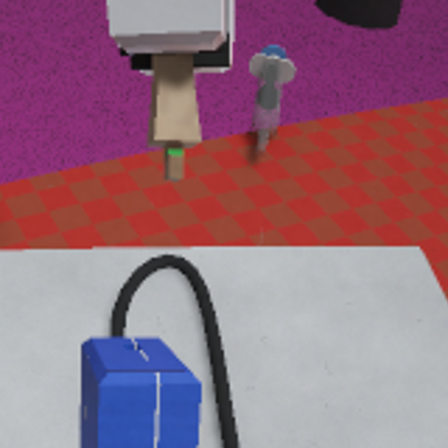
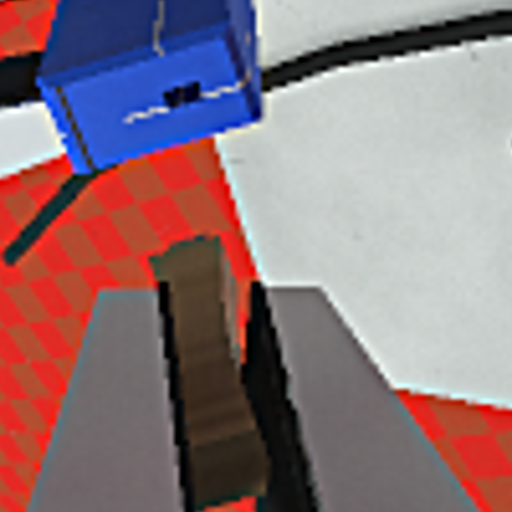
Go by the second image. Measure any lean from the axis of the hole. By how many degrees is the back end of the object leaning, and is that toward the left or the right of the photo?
5.3°, toward the right.
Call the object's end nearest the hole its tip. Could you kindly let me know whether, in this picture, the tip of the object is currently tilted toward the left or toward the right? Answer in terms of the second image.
The tip is tilted toward the left.
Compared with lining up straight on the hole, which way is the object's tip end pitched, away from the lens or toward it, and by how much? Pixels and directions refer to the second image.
Away from the lens, 1.8°
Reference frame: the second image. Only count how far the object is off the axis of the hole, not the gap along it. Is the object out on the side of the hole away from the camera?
Yes
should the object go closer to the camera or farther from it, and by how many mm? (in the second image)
closer to the camera, 4.8 mm
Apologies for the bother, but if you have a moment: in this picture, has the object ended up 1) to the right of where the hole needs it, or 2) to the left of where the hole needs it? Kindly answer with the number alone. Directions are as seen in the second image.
1
